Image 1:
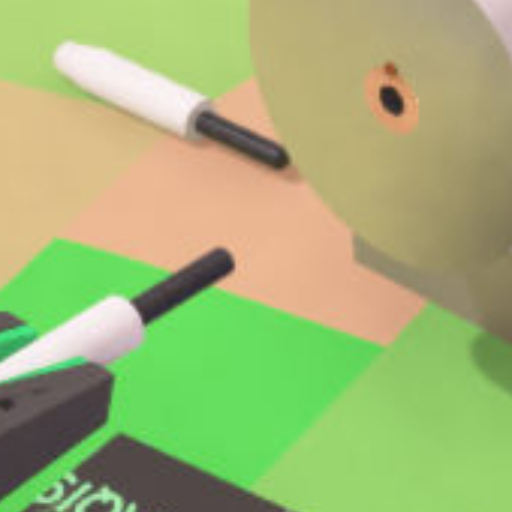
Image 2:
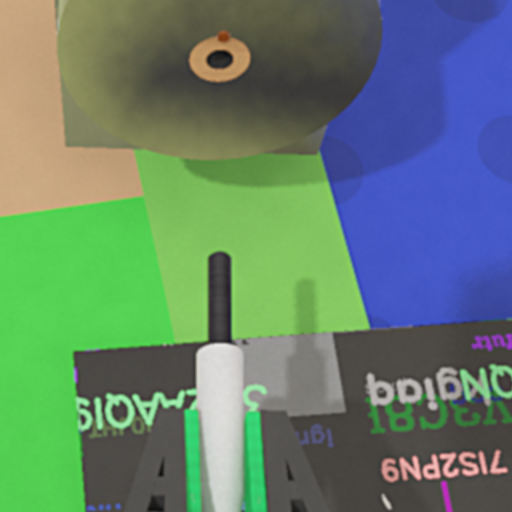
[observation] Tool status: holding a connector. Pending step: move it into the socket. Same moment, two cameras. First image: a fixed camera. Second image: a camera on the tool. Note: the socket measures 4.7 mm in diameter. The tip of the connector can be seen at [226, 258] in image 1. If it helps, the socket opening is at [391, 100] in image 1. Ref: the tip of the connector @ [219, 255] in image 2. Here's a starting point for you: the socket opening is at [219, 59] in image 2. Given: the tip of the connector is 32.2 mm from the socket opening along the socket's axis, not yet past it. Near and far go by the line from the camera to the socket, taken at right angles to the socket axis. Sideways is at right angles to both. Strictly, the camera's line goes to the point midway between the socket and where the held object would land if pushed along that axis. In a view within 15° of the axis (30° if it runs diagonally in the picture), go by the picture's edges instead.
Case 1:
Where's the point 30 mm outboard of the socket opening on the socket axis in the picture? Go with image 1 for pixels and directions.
[233, 197]
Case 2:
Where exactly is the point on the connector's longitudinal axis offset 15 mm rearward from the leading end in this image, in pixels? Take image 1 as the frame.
[141, 310]
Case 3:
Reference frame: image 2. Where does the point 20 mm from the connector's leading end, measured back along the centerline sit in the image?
[219, 365]
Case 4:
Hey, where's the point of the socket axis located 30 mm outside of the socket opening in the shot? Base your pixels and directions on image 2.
[220, 215]
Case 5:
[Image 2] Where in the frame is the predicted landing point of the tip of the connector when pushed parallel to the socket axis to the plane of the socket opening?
[218, 94]
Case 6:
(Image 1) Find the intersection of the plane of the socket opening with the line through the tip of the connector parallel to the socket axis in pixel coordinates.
[396, 152]
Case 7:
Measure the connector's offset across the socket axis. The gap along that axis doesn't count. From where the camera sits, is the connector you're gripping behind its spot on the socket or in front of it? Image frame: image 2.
Behind
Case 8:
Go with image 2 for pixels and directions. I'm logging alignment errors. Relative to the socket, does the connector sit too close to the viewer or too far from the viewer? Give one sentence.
It sits too far from the viewer.
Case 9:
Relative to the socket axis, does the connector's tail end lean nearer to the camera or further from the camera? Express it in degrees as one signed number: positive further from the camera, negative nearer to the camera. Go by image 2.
-1
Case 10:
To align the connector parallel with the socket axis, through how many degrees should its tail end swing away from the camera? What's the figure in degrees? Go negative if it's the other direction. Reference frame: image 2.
1
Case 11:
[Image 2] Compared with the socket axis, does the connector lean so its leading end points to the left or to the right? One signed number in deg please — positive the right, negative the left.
0
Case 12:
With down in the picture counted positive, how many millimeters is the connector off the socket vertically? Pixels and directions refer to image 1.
6.4 mm
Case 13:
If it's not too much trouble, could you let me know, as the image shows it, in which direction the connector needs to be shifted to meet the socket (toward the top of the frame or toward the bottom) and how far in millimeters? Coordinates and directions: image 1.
Toward the top of the frame, 6.4 mm
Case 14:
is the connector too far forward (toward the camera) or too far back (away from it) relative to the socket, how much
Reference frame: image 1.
too far back, 5.3 mm
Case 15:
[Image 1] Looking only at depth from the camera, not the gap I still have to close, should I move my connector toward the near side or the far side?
Toward the near side.
